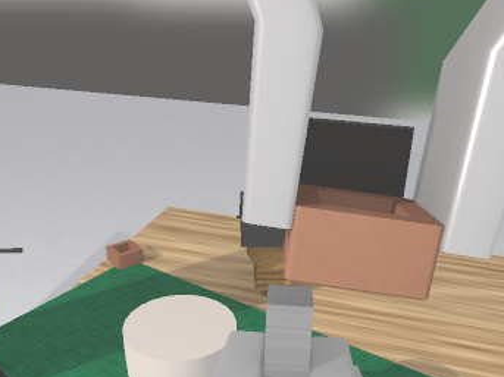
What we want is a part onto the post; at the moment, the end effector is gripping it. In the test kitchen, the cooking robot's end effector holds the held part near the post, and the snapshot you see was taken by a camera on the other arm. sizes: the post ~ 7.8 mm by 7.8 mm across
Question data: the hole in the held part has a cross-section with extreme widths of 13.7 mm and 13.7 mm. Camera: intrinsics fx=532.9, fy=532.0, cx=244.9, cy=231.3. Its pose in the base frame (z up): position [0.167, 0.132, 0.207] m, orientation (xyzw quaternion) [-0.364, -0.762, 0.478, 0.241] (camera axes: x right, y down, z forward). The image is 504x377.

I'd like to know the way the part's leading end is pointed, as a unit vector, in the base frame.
[0.21, 0.03, -0.98]

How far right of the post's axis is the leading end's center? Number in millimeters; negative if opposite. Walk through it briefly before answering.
Leading end at (347, 268), post at (290, 295)
Gap along the axis ≈ 4.8 mm
Pushed straight on, it lands at (345, 293)
Its miss has a component of 55.3 px right
Scale that way ≈ 5.8 px/mm
Offset = 55.3 / 5.8 = 9.5 mm
Answer: 9.5

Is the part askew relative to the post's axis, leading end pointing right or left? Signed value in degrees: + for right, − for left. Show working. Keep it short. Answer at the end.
Leading end at (347, 268)
10 mm back along its center line: (358, 212)
If it were straight, that would be at (353, 213)
The difference has a component of 5.5 px right
At about 6.12 px/mm, that's 5.5 / 6.12 = 0.9 mm
Its back end leans asin(0.9 / 10) = 5° that way, so its leading end points left
Answer: -5

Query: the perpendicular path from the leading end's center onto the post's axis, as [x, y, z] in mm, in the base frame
[6.8, -7.1, 0.1]

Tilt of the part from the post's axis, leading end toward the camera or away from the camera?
Toward

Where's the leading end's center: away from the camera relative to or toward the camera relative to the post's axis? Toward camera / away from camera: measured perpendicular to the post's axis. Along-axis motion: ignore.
Away

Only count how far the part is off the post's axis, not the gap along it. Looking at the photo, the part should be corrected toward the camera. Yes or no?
Yes

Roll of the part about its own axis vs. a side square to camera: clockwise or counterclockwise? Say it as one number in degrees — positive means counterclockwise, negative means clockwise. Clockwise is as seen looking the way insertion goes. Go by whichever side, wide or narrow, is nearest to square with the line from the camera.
9

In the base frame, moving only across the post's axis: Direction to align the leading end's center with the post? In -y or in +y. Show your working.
Move right ≈ -9.5 mm, along [-0.48, 0.88, 0.01]
Move away from the camera ≈ -2.5 mm, along [-0.87, -0.48, -0.09]
y: -9.5 × 0.88 + -2.5 × -0.48 = -7.2 mm
Answer: -y

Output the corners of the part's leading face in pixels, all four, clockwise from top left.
(284, 242), (399, 259), (429, 302), (283, 280)

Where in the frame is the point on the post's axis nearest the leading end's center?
(291, 269)
